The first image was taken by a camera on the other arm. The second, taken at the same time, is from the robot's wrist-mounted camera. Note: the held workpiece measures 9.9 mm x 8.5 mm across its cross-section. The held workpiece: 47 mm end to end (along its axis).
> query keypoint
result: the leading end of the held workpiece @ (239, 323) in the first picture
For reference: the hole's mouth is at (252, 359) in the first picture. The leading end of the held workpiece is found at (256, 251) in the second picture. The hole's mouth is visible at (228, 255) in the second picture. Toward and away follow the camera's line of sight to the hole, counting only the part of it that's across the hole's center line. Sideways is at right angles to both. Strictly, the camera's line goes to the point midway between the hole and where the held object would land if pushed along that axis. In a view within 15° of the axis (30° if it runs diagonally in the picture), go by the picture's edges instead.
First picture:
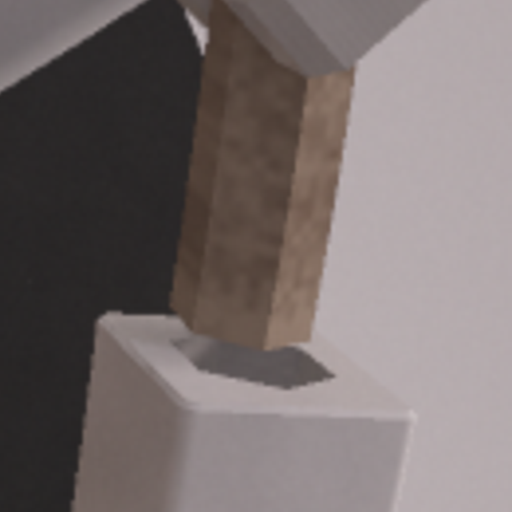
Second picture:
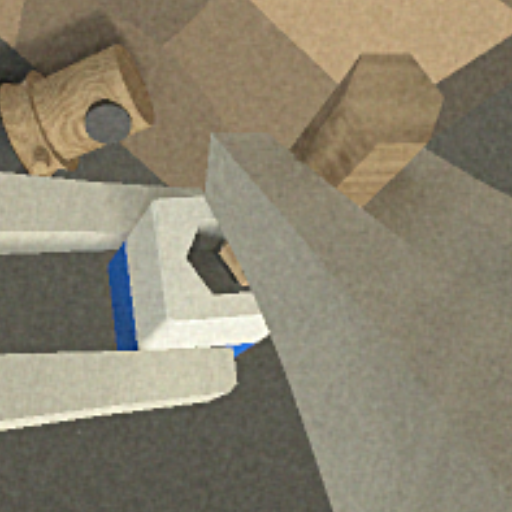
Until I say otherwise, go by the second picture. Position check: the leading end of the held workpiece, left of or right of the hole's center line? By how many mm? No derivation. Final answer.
3 mm right
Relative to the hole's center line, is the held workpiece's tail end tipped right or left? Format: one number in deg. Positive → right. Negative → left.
-3
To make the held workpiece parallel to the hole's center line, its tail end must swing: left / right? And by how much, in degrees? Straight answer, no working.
3° right
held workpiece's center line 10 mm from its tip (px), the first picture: (263, 179)
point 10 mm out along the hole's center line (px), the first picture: (274, 210)
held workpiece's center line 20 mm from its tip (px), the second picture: (305, 198)
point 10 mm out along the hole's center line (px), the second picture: (253, 230)
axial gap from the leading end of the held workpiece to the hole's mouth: 1 mm
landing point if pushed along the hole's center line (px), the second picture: (253, 254)
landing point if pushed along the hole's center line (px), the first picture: (236, 343)
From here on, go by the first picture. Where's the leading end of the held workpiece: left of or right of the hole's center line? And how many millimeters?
1 mm left
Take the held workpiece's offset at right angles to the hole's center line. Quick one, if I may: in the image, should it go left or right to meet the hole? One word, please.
right
